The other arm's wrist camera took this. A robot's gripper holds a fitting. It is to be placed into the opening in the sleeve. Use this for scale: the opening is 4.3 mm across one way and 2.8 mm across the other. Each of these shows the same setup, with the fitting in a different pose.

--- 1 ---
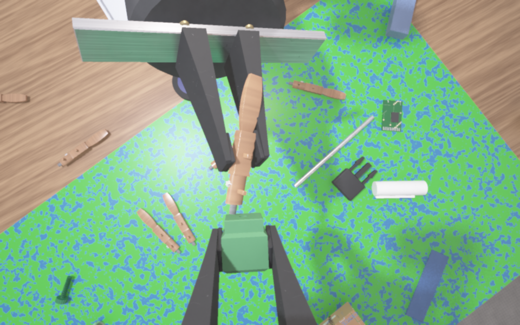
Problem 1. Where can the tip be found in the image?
(232, 213)

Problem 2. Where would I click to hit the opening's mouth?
(243, 216)

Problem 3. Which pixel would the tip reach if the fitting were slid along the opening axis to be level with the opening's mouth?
(232, 216)

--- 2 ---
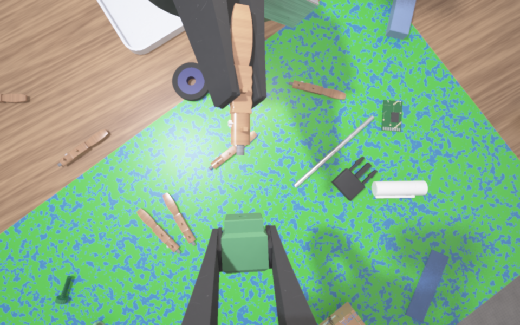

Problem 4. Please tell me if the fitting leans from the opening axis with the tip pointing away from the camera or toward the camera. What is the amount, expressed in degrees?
1° away

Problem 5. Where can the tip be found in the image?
(240, 155)

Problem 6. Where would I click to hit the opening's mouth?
(243, 216)

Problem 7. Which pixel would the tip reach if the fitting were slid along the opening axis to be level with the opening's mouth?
(243, 219)

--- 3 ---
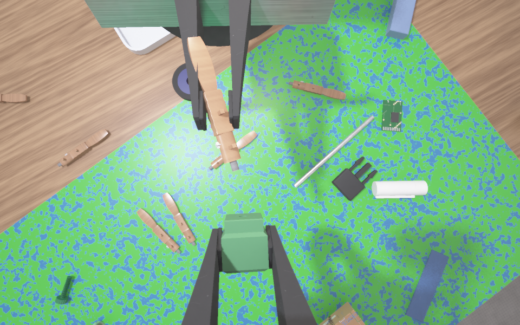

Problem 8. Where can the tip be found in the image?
(235, 170)

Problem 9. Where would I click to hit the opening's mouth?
(243, 216)

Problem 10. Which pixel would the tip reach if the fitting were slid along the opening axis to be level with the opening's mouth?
(237, 215)
